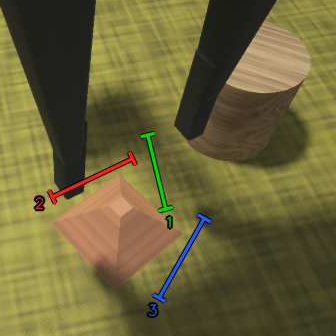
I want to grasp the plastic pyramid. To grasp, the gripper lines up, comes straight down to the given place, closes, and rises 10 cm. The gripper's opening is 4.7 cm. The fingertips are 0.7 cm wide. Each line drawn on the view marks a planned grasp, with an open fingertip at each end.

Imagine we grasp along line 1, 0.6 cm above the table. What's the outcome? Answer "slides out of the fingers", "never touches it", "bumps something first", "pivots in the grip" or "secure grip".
bumps something first
